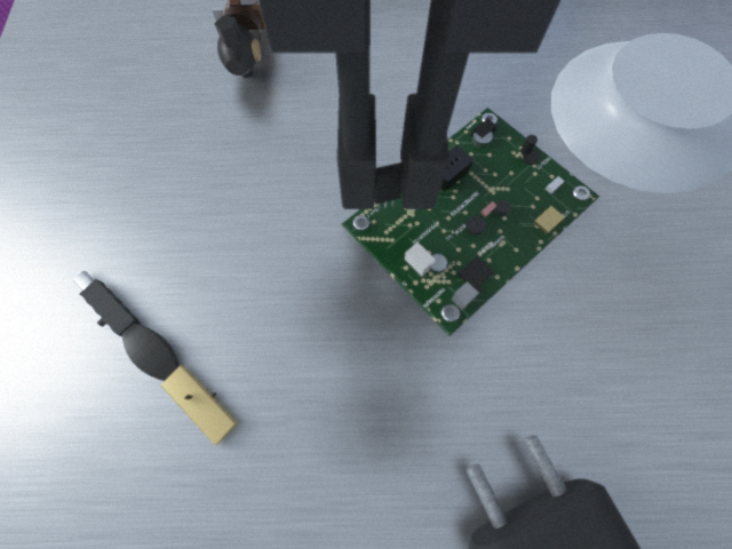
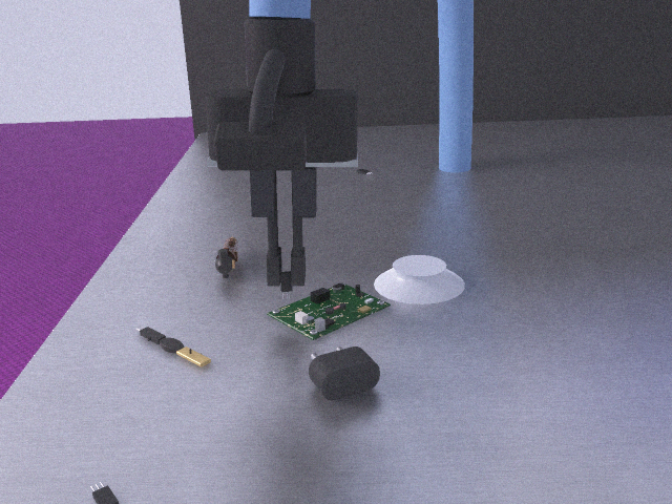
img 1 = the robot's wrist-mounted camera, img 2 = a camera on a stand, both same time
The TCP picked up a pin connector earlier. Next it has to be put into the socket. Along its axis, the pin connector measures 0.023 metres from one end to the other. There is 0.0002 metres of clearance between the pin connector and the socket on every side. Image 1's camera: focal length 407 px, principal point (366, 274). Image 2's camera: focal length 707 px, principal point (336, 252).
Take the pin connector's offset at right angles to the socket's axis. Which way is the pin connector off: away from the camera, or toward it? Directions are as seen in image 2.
toward

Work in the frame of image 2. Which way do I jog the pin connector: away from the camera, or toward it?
away

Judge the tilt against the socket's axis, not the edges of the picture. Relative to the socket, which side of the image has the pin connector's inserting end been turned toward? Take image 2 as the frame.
Left

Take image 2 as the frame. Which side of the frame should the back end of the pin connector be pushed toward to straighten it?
Left

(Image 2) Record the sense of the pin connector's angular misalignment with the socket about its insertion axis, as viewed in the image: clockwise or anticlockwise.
clockwise
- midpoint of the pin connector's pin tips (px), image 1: (385, 207)
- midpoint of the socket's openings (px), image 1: (452, 162)
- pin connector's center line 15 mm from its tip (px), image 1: (387, 183)
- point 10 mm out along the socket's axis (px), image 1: (456, 146)
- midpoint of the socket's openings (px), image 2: (320, 291)
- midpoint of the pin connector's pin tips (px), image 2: (286, 298)
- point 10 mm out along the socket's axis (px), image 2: (319, 280)
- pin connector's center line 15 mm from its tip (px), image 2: (286, 281)
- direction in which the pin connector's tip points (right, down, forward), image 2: [0.00, 0.93, 0.37]
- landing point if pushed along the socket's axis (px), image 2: (287, 303)
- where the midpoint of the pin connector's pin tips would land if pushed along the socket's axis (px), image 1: (385, 213)
